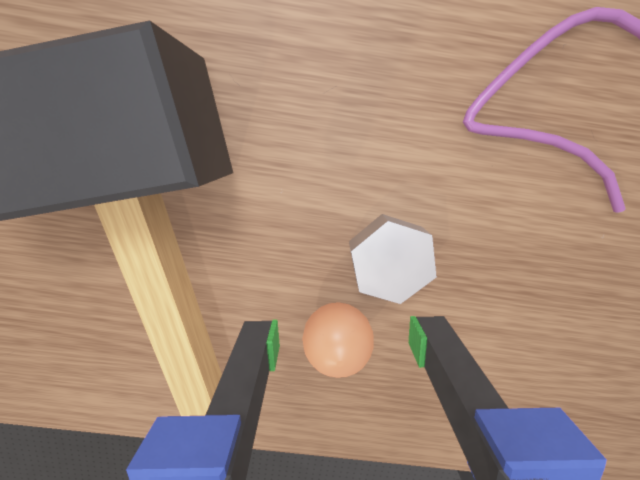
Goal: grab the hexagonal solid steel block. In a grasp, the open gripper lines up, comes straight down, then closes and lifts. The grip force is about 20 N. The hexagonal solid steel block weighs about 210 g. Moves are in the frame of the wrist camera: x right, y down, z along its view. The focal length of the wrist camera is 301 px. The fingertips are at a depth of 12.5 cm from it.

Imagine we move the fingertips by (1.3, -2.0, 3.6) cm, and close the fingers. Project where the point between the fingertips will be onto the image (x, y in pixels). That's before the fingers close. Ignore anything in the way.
(361, 273)

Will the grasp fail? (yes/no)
yes

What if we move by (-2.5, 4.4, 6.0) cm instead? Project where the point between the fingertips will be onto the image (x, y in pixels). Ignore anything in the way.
(294, 372)

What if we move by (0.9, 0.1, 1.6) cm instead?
(361, 321)

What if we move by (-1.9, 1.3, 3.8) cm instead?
(303, 333)
